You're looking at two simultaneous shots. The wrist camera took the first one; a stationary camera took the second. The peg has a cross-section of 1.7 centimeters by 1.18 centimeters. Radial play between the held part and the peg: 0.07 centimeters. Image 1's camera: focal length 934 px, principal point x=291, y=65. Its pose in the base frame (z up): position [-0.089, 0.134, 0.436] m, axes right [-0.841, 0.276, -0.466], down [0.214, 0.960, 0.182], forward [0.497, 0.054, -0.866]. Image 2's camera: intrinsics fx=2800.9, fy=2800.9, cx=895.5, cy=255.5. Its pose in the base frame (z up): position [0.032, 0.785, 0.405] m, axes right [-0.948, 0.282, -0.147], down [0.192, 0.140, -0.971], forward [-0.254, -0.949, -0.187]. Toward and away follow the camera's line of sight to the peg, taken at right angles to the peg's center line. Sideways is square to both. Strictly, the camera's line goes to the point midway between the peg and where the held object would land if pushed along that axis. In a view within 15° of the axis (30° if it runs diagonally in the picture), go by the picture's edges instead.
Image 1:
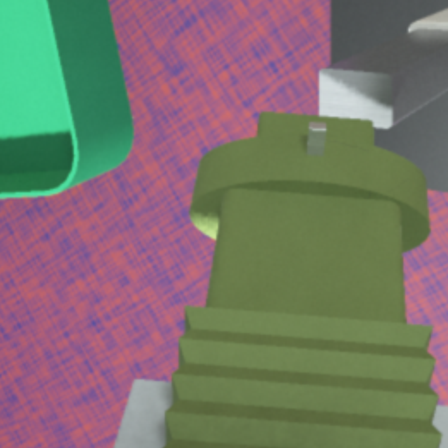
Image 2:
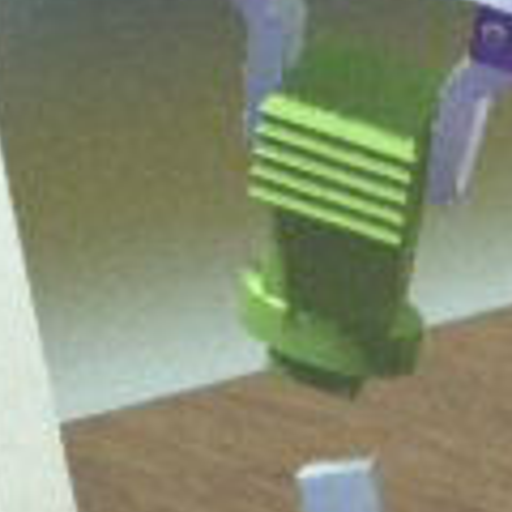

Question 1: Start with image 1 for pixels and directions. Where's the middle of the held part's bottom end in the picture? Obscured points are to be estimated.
x=313, y=147
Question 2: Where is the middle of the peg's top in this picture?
x=355, y=98
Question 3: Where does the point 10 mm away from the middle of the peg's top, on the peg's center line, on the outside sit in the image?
x=335, y=108
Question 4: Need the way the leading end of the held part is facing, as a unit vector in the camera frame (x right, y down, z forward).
[0.05, -0.59, 0.81]
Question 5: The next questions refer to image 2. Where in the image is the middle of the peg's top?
x=337, y=466
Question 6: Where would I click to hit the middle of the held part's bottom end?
x=322, y=366
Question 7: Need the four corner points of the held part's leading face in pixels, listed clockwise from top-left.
x=291, y=330, x=380, y=361, x=353, y=402, x=263, y=371
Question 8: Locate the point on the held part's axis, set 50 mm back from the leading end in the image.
x=350, y=188
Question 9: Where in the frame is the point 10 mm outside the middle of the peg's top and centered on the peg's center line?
x=328, y=423
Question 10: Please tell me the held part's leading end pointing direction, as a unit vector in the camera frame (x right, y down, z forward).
[-0.24, 0.78, 0.58]
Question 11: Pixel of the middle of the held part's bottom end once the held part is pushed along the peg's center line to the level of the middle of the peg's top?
x=342, y=469
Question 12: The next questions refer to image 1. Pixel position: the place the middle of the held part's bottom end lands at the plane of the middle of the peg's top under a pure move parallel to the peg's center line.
x=364, y=117
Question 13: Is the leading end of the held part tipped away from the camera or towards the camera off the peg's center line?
away
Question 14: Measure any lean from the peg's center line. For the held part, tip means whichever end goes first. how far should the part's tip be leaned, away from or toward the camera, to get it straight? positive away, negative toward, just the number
-6°
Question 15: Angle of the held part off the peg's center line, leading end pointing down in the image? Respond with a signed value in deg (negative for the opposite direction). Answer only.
-33
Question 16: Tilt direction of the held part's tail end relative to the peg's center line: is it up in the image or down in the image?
down
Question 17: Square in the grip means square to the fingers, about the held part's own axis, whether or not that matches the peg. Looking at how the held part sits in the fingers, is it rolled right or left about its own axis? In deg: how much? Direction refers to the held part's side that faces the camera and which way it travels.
0°
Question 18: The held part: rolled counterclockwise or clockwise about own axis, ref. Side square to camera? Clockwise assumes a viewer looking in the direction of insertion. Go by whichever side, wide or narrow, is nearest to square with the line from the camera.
clockwise
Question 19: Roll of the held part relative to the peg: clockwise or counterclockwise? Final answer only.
clockwise
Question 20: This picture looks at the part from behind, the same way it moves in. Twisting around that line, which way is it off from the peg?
Clockwise.
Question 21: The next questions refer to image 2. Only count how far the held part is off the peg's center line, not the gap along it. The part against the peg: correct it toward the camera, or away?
away
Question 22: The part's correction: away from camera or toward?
Away from the camera.
